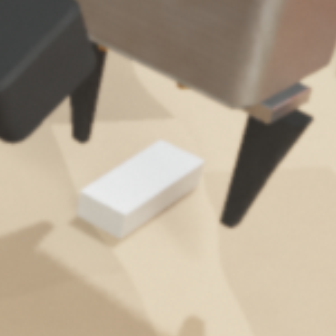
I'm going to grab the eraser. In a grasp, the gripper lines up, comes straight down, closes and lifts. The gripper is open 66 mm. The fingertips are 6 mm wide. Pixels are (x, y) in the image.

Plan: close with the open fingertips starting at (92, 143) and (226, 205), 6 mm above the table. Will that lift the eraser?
Yes
